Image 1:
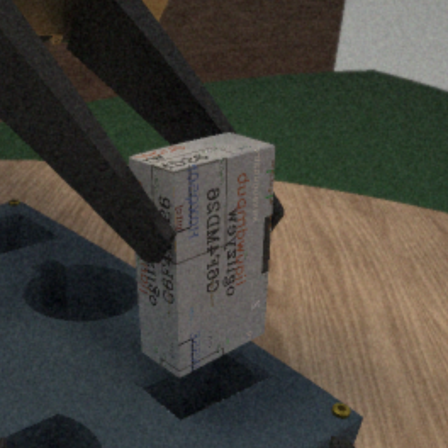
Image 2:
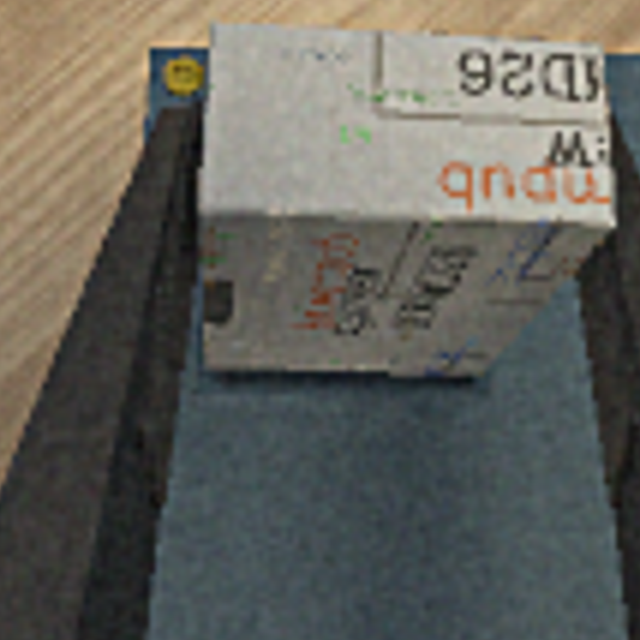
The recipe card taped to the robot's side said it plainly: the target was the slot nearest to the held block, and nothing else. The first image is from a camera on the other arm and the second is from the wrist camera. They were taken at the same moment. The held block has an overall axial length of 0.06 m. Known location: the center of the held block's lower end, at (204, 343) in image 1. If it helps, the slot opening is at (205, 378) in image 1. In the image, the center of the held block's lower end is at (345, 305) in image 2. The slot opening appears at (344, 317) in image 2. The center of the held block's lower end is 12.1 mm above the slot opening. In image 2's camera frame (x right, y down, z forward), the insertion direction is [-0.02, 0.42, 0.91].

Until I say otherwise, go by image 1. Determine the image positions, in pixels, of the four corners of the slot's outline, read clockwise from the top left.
(142, 383), (226, 348), (264, 374), (181, 414)

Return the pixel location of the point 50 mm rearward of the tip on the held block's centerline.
(204, 186)

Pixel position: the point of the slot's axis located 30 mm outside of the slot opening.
(217, 294)

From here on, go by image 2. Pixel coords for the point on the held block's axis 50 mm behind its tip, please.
(395, 165)

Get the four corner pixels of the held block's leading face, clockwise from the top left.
(214, 239), (475, 249), (477, 371), (209, 363)

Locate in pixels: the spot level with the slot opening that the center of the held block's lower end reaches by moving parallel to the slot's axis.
(345, 333)

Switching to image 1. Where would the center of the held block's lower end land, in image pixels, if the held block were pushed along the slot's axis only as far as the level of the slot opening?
(200, 375)

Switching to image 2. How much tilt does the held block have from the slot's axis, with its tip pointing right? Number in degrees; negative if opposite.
-5

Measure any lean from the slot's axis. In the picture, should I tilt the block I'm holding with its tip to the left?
No

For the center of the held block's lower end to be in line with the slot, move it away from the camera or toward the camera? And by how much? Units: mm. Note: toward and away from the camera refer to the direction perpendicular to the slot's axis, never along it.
Away, 2.2 mm

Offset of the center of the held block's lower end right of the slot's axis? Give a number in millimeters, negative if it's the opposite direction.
0.0

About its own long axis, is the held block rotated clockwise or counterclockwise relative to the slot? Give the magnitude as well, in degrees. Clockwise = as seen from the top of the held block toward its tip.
0°

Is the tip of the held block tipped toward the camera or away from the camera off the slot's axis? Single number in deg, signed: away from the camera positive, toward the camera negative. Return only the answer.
3

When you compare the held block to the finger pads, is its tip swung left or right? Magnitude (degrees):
Left, 7°

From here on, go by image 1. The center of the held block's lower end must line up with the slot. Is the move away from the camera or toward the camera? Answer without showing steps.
Toward

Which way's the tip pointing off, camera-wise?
Away from the camera.

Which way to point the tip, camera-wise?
Toward the camera.
